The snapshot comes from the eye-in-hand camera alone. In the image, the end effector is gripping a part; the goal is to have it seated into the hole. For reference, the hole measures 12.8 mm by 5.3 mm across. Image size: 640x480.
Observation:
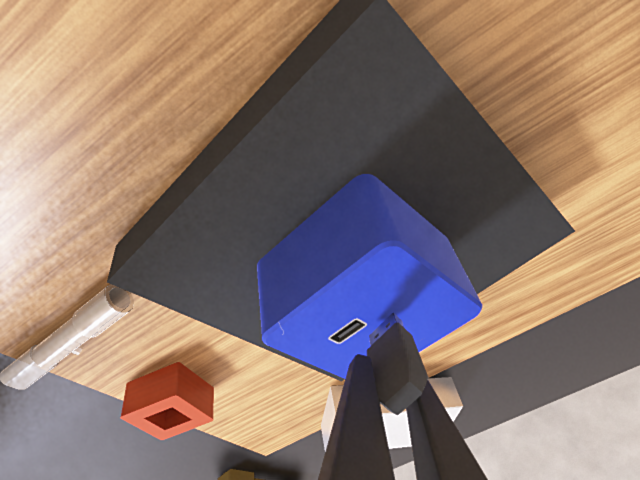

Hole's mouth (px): (347, 331)
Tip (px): (385, 328)
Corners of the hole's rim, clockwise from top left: (329, 338), (356, 319), (365, 324), (339, 342)
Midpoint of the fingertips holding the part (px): (385, 364)
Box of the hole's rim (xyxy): [329, 319, 365, 342]
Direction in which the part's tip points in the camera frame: [0.04, -0.22, 0.98]
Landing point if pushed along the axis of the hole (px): (383, 320)
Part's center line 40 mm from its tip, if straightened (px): (421, 443)

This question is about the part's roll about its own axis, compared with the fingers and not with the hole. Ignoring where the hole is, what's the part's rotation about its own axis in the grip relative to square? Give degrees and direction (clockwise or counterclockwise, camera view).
23.4° clockwise

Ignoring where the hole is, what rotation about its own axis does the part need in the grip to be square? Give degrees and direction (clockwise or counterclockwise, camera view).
23.4° counterclockwise

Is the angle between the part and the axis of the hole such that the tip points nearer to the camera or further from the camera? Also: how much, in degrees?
Further, 31.8°

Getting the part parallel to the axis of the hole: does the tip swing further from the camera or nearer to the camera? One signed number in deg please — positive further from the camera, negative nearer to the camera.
-31.8

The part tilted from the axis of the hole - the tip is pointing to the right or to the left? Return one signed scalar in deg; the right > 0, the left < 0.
2.8
